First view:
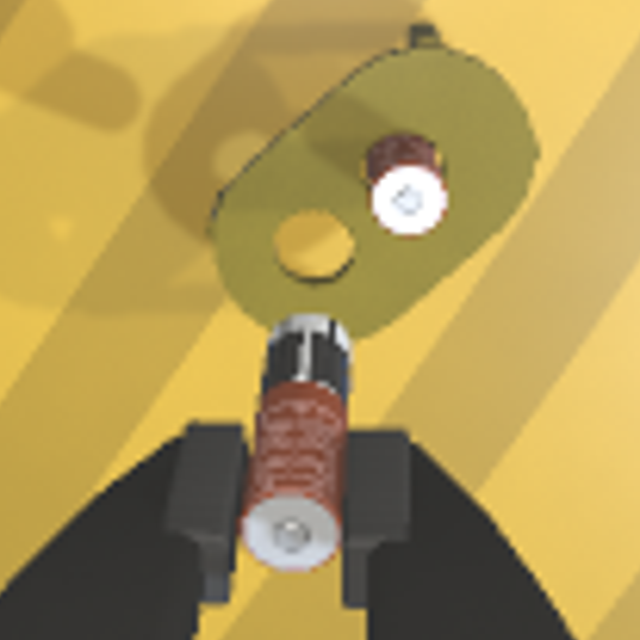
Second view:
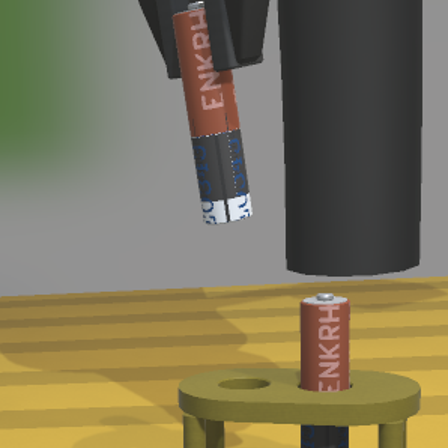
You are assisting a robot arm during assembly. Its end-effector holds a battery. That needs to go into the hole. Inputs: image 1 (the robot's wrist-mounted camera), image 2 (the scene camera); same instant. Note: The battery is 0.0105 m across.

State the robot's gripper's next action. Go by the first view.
Swing the battery's rear end 8 degrees towards the camera, pivoting on its leading end. Move the battery 3.5 mm towards the camera. Then guide it straight in.
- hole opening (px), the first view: (313, 248)
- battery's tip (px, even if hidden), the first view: (309, 348)
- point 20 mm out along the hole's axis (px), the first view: (311, 285)
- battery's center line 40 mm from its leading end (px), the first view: (293, 513)
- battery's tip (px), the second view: (228, 219)
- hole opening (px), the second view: (243, 383)
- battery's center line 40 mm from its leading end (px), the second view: (200, 29)
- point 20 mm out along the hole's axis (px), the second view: (242, 295)
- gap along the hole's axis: 37.1 mm
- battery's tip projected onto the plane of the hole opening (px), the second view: (231, 385)
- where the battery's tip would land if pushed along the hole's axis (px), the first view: (313, 270)
